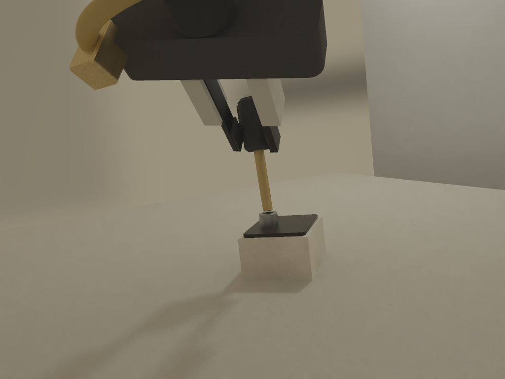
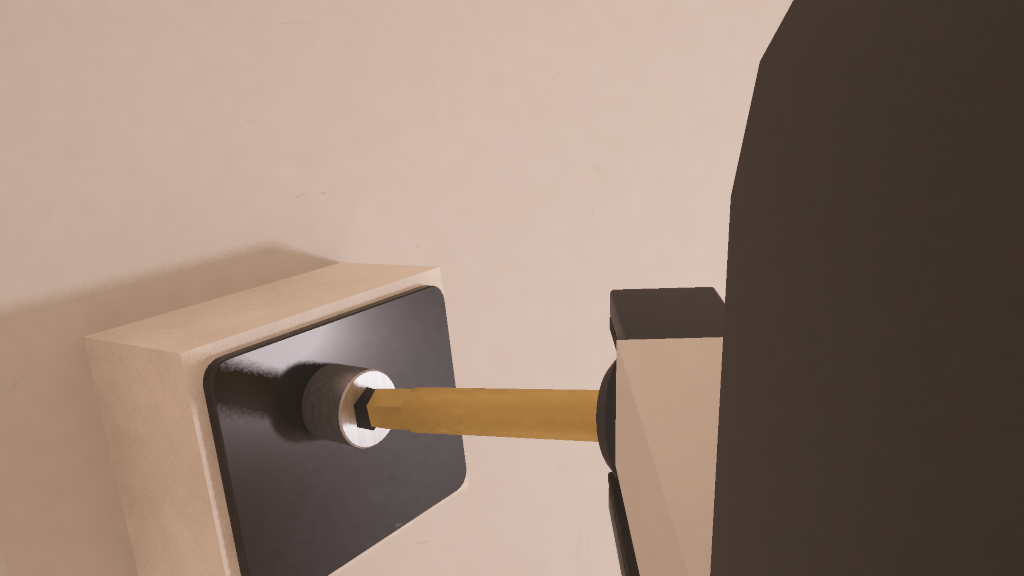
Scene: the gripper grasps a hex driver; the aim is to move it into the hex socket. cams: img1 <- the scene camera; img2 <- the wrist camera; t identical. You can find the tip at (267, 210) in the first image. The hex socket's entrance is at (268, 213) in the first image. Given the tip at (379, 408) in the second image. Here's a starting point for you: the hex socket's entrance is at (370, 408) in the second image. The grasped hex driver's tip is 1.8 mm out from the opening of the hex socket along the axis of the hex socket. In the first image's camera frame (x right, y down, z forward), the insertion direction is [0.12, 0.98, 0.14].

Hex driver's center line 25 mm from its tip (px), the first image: (263, 183)
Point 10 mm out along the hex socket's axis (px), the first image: (266, 202)
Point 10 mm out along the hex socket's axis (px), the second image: (404, 415)
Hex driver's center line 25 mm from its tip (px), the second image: (477, 411)
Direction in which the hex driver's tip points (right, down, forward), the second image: [-0.85, 0.05, 0.53]
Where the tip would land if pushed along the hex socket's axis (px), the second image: (372, 407)
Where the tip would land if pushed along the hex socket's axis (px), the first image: (268, 212)
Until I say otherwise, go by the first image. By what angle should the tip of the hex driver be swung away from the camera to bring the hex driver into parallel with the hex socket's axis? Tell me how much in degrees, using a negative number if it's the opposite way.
7
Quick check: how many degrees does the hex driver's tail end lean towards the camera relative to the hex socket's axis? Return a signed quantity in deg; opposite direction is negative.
-7
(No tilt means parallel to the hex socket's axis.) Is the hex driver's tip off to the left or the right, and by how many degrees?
The right, 2°
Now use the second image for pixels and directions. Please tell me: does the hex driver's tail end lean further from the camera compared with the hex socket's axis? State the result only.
Yes
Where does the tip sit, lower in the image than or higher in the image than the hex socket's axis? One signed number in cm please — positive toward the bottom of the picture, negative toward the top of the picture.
-0.04
